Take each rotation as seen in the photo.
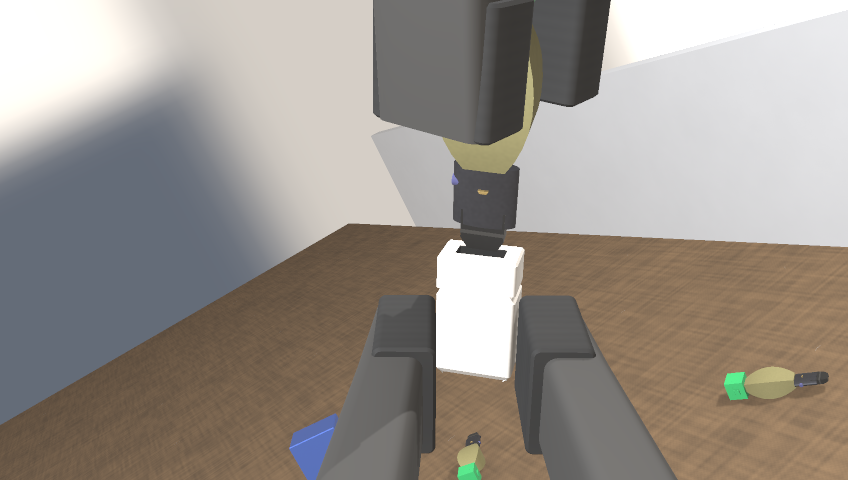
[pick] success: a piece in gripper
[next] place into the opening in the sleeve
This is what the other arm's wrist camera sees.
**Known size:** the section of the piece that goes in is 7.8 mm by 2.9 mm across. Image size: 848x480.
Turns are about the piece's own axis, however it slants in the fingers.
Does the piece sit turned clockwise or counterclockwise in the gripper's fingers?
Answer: counterclockwise
